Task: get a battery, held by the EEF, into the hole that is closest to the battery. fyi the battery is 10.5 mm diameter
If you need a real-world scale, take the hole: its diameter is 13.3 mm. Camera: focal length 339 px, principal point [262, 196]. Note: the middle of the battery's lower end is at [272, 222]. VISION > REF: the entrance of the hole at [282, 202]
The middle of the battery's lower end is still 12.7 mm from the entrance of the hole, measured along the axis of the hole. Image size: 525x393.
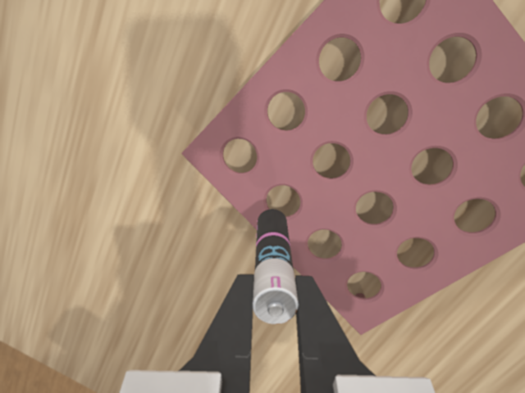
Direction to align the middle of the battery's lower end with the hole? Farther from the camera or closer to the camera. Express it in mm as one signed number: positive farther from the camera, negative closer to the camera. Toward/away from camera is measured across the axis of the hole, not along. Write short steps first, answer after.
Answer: Tip at [272, 222], hole at [282, 202]
Gap along the axis ≈ 12.7 mm
Pushed straight in, it lands at [277, 208]
Its miss has a component of 7.2 px farther from the camera
Scale that way ≈ 2.39 px/mm
Offset = 7.2 / 2.39 = 3.0 mm
So: -3.0
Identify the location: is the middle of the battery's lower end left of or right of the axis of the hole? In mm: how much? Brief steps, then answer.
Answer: Tip at [272, 222], hole at [282, 202]
Gap along the axis ≈ 12.7 mm
Pushed straight in, it lands at [277, 208]
Its miss has a component of 3.2 px left
Scale that way ≈ 2.61 px/mm
Offset = 3.2 / 2.61 = 1.2 mm
So: Left, 1.2 mm
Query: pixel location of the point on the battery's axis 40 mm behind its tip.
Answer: [275, 296]
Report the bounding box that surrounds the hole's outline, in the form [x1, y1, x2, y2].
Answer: [265, 186, 300, 218]
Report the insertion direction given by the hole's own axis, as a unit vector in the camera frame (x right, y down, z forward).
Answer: [0.19, -0.35, 0.92]
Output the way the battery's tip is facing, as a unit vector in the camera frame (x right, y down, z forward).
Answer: [0.01, -0.38, 0.93]
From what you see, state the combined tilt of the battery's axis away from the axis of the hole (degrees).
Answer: 10 degrees
